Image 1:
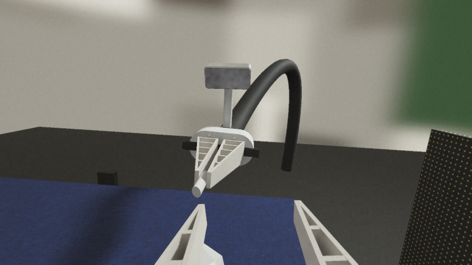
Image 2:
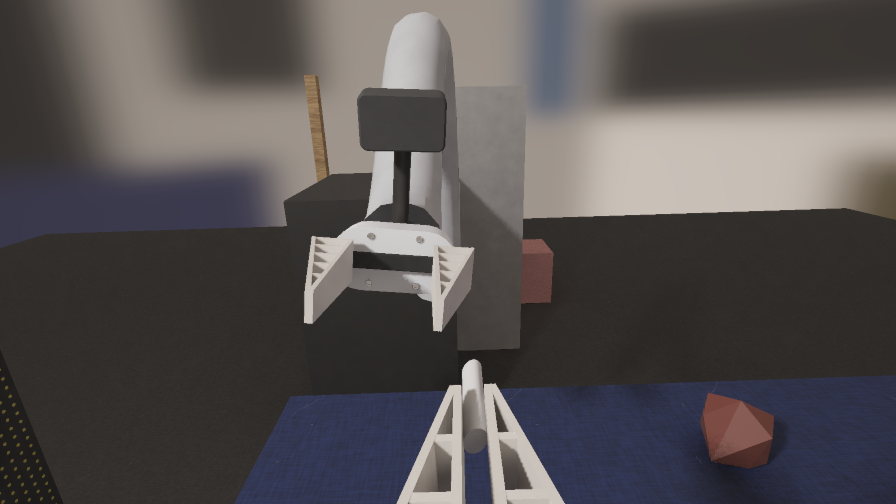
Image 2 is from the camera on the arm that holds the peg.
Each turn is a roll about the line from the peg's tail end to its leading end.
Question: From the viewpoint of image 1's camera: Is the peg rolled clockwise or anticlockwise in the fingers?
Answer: anticlockwise
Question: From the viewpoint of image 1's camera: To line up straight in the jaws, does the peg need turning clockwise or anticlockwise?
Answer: clockwise
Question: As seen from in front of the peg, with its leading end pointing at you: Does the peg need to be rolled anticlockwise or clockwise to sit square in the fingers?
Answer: clockwise
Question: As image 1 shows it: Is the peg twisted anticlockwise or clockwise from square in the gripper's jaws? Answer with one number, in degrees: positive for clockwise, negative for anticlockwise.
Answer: -23
